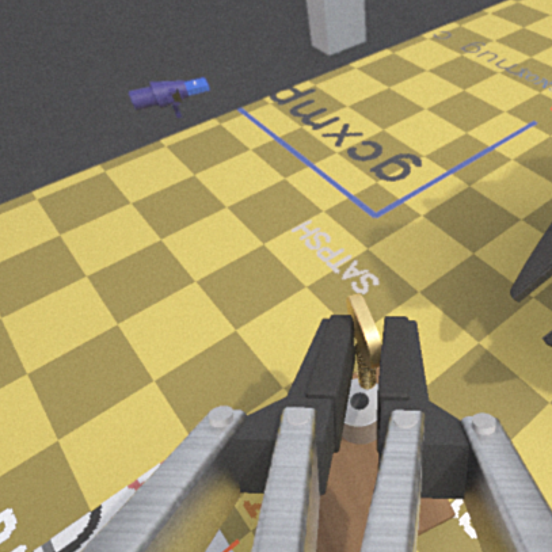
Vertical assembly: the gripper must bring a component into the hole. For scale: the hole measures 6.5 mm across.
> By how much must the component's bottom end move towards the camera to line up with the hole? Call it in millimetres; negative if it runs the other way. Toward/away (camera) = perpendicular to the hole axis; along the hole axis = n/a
-0.5
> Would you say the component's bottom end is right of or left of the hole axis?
Right
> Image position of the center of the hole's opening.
(359, 401)
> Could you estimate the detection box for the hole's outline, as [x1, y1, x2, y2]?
[349, 392, 369, 410]
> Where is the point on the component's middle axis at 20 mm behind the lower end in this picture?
(365, 346)
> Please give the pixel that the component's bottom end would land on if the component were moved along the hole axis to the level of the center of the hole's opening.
(369, 401)
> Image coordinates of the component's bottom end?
(367, 381)
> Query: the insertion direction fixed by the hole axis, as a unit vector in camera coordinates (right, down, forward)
[0.00, 0.64, 0.77]
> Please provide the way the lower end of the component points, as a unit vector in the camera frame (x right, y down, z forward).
[-0.01, 0.65, 0.76]
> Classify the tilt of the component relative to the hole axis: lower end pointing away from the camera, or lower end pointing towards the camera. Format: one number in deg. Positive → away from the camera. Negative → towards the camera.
-1
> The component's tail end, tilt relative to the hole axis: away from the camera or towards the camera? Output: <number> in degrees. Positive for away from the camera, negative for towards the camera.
1
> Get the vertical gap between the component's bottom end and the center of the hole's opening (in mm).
13.2
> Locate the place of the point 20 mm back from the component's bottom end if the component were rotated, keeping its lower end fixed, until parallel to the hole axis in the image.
(364, 347)
